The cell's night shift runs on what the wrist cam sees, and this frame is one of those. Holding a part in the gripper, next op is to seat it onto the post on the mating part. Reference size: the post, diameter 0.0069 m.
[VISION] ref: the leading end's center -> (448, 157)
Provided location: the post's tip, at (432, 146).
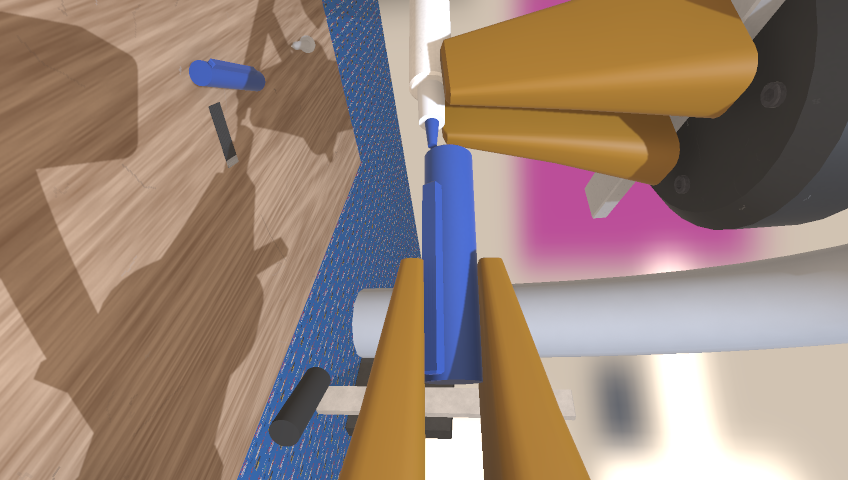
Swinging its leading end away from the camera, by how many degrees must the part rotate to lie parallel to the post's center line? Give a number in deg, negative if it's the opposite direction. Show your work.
If it were straight, the part would be seen about 55° from end-on
It's seen about 57° from end-on
Its tail end leans 57 - 55 = 2° further from the camera, so its leading end points nearer to the camera
Answer: +2

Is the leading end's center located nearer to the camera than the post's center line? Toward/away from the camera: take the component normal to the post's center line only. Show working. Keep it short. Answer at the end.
Leading end at (448, 157), post at (432, 146)
Gap along the axis ≈ 0.6 mm
Pushed straight on, it lands at (448, 155)
Its miss has a component of 9.8 px further from the camera
Scale that way ≈ 2.52 px/mm
Offset = 9.8 / 2.52 = 3.9 mm
Answer: no
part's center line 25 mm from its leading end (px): (450, 254)
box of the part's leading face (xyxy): [424, 143, 472, 170]
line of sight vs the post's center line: 54 degrees
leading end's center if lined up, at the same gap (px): (432, 148)
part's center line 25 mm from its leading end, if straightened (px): (451, 253)
